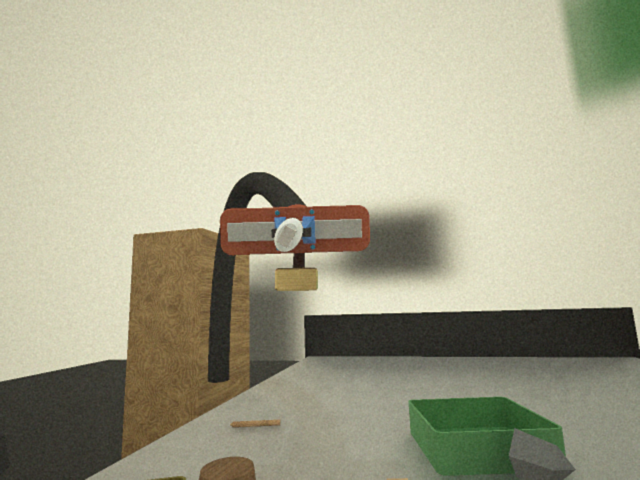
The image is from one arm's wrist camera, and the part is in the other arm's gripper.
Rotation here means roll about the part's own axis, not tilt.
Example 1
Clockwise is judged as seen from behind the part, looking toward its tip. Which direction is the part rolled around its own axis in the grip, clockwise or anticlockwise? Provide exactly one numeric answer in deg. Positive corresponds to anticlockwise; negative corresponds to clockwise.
30

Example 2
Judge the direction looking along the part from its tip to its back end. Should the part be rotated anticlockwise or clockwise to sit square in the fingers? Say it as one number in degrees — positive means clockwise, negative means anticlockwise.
-30
